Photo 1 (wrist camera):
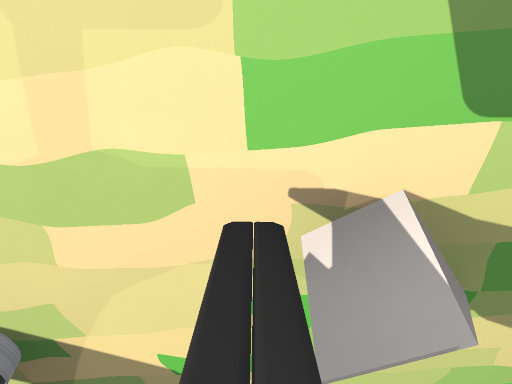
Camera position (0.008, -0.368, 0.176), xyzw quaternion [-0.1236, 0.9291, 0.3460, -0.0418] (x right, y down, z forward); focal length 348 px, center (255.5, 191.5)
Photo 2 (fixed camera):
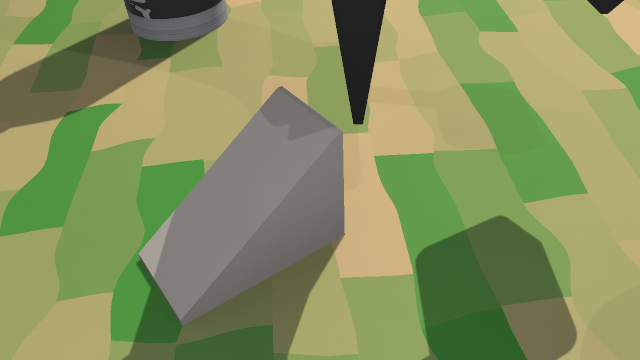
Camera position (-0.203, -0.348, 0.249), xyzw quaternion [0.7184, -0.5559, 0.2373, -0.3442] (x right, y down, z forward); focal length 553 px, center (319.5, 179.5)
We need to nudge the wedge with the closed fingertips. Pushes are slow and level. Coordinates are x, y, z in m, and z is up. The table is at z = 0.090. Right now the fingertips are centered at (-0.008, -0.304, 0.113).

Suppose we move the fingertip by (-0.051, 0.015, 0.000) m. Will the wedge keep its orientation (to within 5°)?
No
